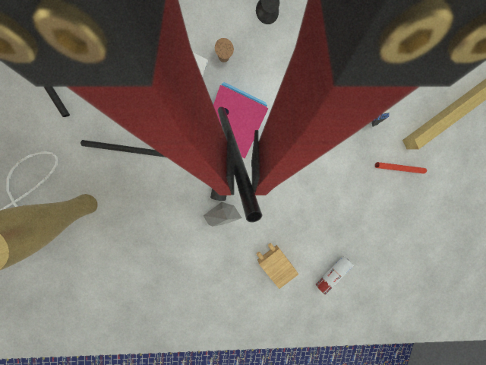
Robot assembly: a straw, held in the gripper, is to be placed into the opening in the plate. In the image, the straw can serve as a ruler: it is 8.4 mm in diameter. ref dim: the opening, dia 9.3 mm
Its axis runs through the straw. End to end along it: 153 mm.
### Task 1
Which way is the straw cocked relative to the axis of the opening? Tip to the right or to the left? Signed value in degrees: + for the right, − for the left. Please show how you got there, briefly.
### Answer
Tip at (221, 110)
50 mm back along its center line: (227, 129)
If it were straight, that would be at (215, 117)
The difference has a component of 10.8 px to the right
At about 1.13 px/mm, that's 10.8 / 1.13 = 9.6 mm
Its rear end leans asin(9.6 / 50) = 11° that way, so its tip points to the left
Answer: -11
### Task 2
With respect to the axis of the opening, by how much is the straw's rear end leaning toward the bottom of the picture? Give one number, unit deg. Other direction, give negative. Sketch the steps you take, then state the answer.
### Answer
Tip at (221, 110)
50 mm back along its center line: (227, 129)
If it were straight, that would be at (215, 117)
The difference has a component of 12.6 px toward the bottom of the picture
At about 1.16 px/mm, that's 12.6 / 1.16 = 10.9 mm
Its rear end leans asin(10.9 / 50) = 13° that way, so its tip points toward the top of the picture
Answer: 13
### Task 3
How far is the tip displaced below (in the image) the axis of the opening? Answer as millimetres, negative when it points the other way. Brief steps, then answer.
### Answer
Tip at (221, 110), opening at (224, 112)
Gap along the axis ≈ 21.0 mm
Pushed straight in, it lands at (223, 108)
Its miss has a component of 3.8 px toward the top of the picture
Scale that way ≈ 0.88 px/mm
Offset = 3.8 / 0.88 = 4.3 mm
Answer: -4.3
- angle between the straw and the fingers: 56°
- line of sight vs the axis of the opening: 9°
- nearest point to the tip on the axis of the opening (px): (223, 114)
